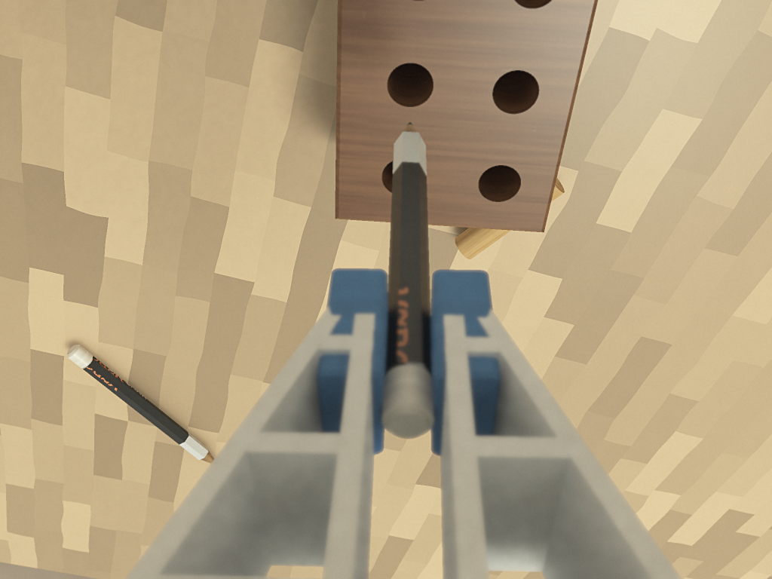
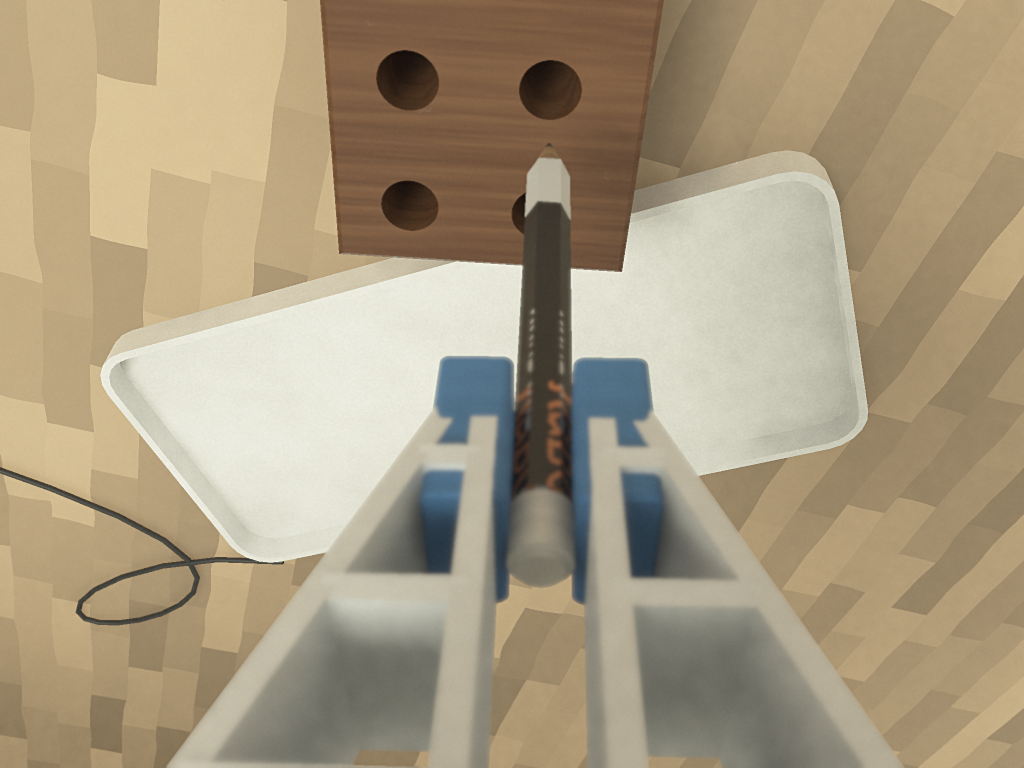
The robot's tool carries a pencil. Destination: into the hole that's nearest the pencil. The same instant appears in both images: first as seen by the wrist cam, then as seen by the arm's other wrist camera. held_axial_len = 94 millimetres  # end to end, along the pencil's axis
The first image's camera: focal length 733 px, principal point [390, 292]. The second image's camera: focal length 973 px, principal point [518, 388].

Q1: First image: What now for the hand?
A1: It's lined up and straight, so push it straight in.

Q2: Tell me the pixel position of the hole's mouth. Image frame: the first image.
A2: [410, 85]

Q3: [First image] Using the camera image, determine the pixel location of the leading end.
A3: [410, 123]

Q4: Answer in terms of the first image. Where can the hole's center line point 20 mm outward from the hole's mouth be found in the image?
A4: [409, 119]

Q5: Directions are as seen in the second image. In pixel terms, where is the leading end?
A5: [549, 144]

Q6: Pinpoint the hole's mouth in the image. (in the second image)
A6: [550, 90]

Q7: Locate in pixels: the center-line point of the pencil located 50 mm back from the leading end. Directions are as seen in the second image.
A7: [545, 316]

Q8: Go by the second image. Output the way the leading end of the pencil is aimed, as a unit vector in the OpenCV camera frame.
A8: [0.03, -0.67, 0.75]

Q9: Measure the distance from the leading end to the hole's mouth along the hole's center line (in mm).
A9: 22.2 mm

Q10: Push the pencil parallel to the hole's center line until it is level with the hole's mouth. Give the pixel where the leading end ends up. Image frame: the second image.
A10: [549, 91]

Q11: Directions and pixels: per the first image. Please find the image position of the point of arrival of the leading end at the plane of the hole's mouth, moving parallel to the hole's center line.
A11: [410, 84]
